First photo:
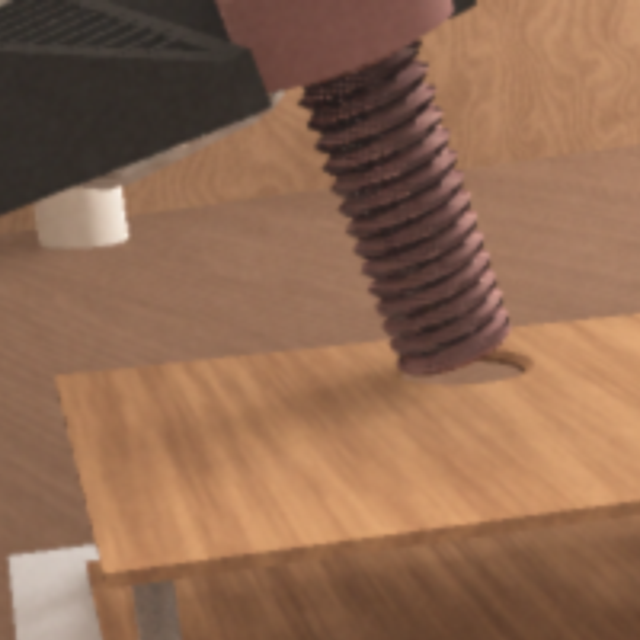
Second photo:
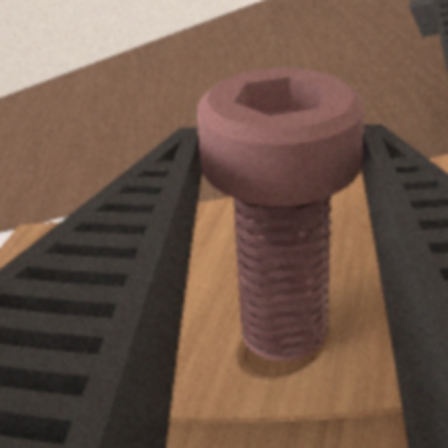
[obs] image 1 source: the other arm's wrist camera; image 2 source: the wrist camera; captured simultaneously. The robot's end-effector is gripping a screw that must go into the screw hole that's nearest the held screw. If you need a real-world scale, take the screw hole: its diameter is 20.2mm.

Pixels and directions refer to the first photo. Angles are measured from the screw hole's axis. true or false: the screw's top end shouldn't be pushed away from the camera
false
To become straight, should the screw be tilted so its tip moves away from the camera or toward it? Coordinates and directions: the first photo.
It should be tilted so its tip moves toward the camera.
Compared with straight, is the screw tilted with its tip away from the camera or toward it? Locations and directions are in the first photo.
It's tilted with its tip away from the camera.
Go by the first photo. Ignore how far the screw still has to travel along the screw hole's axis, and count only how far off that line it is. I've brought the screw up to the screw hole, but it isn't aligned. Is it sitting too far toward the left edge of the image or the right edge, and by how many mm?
The left edge, 1 mm
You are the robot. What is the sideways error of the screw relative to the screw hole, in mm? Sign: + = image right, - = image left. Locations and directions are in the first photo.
-1 mm
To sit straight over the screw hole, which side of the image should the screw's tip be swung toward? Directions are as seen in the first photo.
Left
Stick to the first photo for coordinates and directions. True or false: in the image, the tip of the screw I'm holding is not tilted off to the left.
True
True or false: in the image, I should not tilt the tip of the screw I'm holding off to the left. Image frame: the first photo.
False
